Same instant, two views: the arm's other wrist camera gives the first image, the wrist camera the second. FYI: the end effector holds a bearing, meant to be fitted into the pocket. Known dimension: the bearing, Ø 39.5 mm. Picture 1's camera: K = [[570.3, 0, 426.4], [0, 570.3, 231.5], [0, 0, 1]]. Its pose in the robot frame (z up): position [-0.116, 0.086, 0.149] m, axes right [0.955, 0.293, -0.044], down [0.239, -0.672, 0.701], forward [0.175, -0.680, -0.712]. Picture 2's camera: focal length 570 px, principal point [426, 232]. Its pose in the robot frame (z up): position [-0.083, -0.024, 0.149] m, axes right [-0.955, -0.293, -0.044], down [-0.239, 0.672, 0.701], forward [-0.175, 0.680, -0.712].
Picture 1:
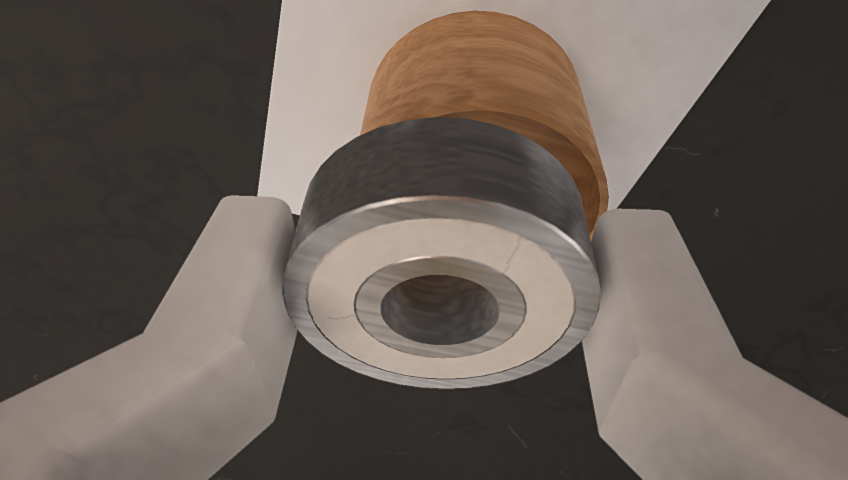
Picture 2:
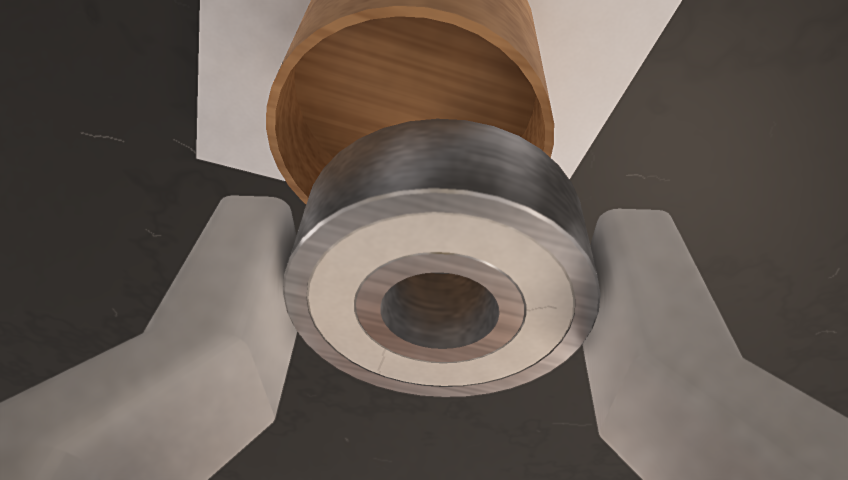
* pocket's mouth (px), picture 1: [475, 214]

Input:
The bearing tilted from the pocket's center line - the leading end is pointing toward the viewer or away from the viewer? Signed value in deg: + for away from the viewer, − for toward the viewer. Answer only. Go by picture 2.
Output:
2

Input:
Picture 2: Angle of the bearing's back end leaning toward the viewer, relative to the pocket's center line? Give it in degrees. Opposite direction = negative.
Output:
2

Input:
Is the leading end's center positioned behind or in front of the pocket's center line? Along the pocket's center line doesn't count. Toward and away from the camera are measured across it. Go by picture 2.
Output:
behind

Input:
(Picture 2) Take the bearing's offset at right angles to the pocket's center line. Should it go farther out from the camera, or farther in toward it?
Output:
Farther in toward the camera, 6.9 mm.
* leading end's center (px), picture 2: [442, 238]
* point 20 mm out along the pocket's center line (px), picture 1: [478, 311]
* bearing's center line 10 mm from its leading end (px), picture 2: [440, 290]
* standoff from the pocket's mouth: 11.9 mm
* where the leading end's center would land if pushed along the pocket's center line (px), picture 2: [444, 185]
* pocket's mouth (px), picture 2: [409, 146]
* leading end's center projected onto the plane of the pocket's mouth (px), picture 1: [444, 179]
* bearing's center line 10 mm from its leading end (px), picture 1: [440, 288]
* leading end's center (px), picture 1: [442, 232]
